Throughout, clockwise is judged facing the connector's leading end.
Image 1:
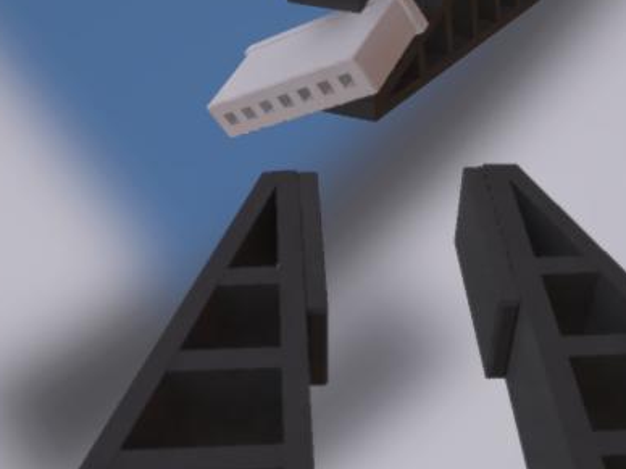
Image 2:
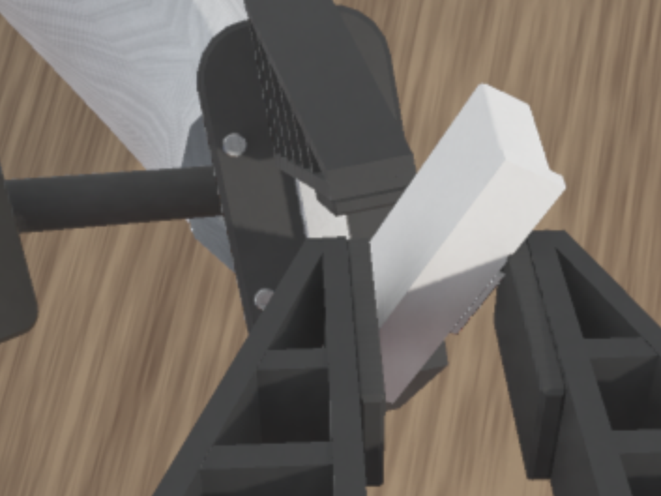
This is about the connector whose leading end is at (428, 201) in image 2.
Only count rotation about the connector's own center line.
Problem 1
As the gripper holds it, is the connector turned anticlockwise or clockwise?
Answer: anticlockwise

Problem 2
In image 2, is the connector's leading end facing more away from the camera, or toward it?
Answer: away
